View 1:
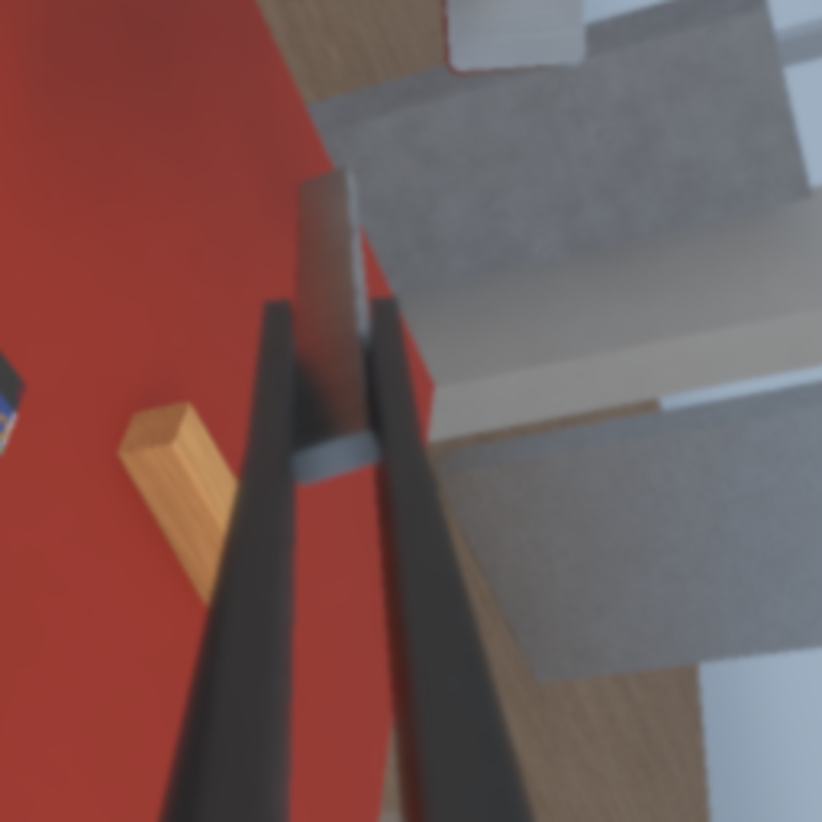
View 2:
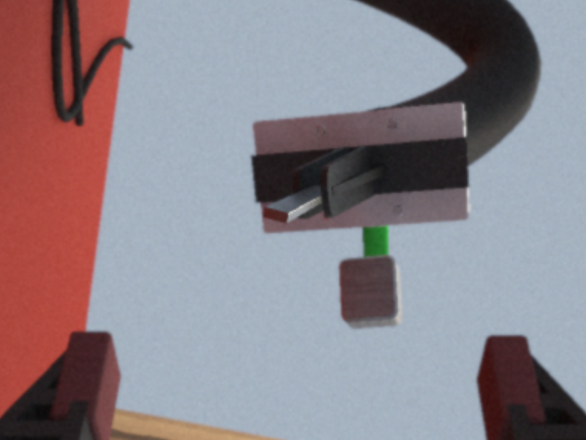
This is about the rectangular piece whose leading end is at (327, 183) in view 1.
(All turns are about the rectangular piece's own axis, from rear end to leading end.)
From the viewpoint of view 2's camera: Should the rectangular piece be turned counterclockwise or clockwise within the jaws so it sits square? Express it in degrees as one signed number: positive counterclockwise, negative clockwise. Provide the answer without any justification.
18
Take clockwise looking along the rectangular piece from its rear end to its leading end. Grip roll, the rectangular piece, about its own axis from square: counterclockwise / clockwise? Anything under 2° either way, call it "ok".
Counterclockwise
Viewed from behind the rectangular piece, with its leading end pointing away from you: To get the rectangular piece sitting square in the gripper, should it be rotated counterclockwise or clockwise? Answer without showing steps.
Clockwise
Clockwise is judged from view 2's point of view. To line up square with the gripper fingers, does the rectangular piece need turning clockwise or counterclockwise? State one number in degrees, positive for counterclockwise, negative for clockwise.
18
